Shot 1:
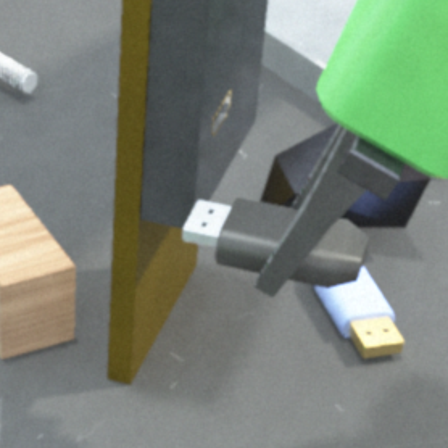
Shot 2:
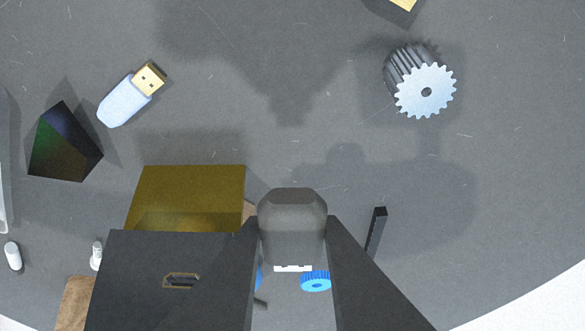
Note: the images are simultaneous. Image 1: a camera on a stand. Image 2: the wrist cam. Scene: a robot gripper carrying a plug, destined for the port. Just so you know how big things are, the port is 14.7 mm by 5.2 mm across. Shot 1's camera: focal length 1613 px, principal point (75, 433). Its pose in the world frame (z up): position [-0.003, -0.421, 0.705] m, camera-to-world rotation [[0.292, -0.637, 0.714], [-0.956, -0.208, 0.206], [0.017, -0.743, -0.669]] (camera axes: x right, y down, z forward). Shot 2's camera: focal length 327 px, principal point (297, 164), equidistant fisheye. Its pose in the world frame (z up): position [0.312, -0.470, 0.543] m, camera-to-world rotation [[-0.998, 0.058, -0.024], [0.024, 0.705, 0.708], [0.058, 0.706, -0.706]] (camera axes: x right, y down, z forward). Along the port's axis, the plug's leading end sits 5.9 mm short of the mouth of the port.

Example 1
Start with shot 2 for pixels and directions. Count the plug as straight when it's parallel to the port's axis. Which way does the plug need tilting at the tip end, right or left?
Left
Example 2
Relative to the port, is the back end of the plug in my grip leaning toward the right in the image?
No
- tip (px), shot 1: (189, 222)
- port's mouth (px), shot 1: (221, 114)
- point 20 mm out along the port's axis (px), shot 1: (296, 130)
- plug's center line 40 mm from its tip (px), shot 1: (354, 257)
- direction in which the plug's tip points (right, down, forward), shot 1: [-0.95, -0.23, 0.22]
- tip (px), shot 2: (292, 266)
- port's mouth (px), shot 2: (182, 280)
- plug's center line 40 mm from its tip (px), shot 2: (292, 200)
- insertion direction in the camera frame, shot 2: [-0.04, 0.71, 0.71]
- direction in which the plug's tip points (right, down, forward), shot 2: [0.00, 0.71, 0.70]
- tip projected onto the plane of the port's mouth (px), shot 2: (292, 273)
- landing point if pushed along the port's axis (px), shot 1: (166, 217)
